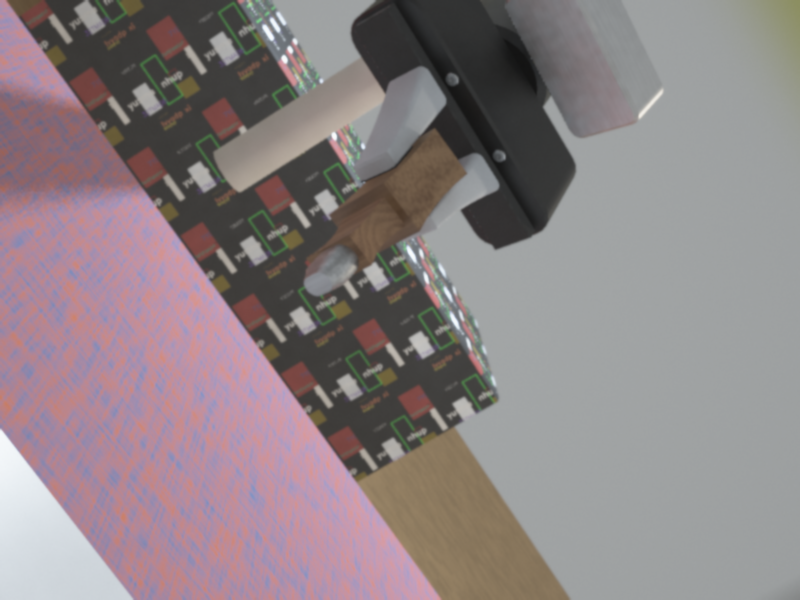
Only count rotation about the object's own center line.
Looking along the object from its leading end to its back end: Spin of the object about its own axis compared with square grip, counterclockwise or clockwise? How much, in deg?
counterclockwise, 5.4°
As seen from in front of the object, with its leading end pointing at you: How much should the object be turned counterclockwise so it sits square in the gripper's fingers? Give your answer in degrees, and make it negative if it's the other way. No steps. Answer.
-5.4
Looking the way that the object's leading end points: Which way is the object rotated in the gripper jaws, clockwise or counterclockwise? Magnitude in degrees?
clockwise, 5.4°
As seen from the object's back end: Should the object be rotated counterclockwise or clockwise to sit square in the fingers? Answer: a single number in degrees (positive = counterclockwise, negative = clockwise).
5.4
